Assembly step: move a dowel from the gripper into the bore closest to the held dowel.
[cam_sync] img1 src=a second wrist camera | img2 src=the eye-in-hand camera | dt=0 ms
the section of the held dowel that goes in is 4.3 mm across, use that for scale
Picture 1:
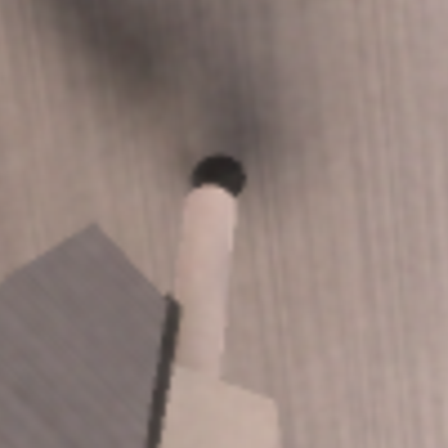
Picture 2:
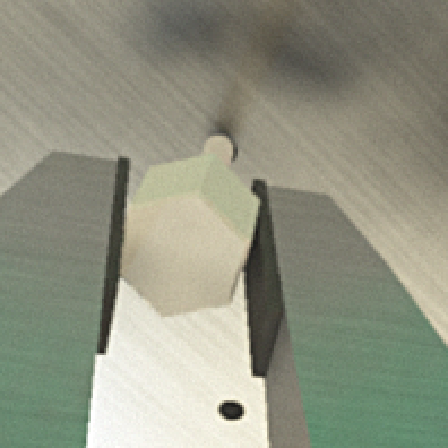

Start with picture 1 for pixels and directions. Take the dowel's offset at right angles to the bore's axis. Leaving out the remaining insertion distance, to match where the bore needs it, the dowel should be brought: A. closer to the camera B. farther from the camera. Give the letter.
A

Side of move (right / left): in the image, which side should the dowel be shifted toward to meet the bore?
Right

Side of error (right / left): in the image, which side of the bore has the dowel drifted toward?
Left

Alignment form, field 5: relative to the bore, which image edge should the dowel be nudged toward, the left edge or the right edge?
Right edge

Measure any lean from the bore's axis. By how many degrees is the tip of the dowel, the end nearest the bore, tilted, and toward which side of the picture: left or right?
8° to the right

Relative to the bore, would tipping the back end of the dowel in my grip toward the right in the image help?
Yes

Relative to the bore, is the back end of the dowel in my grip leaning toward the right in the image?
No

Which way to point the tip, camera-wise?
Away from the camera.
